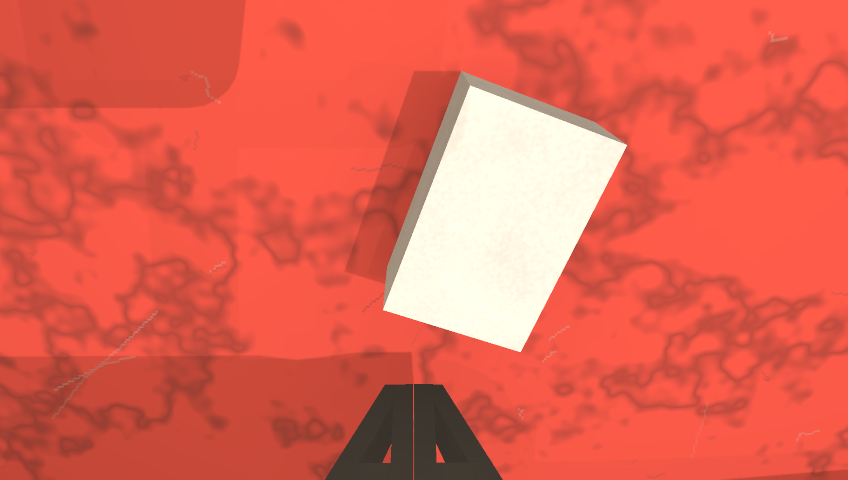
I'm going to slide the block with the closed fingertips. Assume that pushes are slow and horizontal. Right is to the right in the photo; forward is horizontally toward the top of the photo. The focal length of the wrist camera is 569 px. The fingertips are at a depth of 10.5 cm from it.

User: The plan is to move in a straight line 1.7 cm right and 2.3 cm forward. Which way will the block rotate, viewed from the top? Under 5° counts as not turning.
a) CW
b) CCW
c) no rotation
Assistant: b
